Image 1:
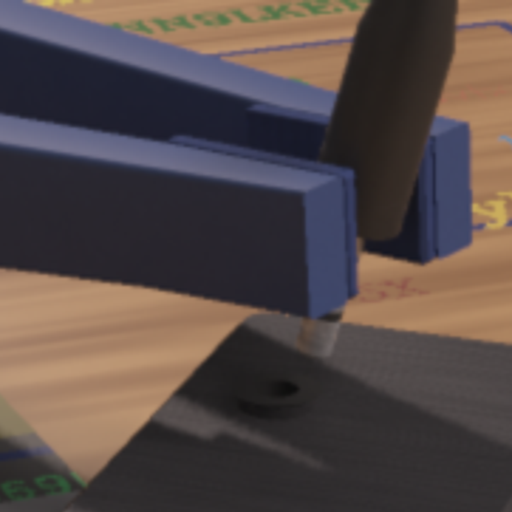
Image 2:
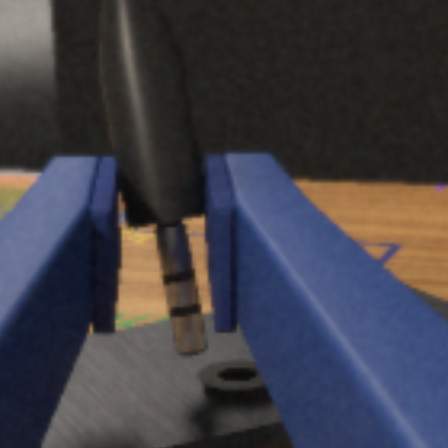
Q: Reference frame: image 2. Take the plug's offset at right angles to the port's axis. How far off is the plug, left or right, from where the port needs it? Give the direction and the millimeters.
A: 4.6 mm left
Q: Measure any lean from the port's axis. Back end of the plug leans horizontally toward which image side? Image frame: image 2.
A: Left
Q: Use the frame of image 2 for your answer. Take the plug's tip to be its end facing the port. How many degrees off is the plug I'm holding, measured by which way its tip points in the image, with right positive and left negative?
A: 7°
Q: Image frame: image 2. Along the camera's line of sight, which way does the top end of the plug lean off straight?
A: Away from the camera
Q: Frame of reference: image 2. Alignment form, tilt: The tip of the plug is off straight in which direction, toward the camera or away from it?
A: The tip is off straight by 12° toward the camera.
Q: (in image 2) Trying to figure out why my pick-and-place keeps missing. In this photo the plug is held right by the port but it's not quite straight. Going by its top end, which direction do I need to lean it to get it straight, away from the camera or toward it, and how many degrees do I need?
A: Toward the camera, 12°
